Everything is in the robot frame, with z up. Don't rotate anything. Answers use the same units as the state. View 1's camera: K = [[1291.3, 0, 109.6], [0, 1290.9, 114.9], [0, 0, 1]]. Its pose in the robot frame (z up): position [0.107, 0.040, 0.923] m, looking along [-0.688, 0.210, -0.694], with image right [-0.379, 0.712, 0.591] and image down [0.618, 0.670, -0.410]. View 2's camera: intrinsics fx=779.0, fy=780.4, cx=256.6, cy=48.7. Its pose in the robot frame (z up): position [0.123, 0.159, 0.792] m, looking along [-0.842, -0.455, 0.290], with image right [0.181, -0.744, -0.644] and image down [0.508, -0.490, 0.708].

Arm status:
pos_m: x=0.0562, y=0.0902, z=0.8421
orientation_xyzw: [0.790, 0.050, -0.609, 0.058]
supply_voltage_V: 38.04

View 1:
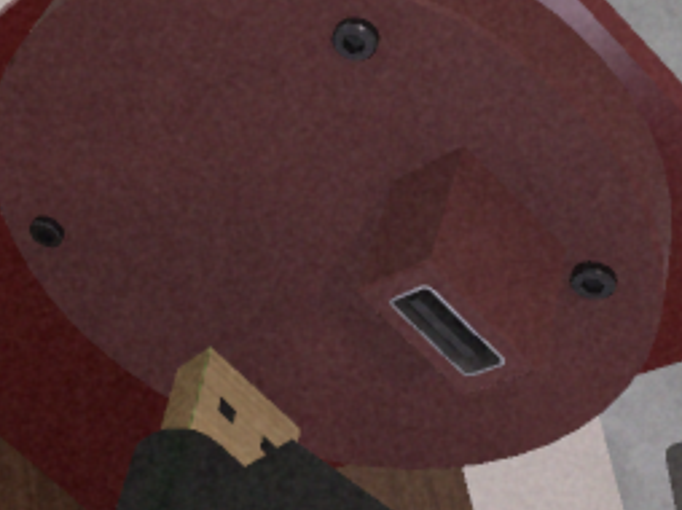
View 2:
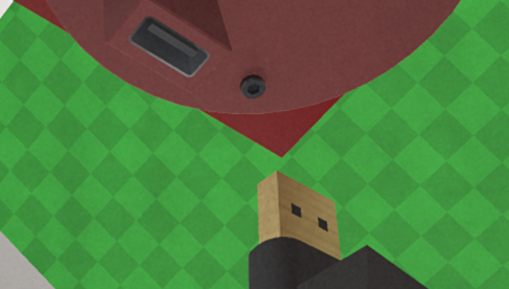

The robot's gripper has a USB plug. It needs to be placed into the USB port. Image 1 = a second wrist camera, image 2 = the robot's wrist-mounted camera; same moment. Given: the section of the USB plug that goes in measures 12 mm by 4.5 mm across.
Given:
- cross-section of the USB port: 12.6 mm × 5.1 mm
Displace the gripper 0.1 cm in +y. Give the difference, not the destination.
x=0.0000, y=0.0010, z=0.0000
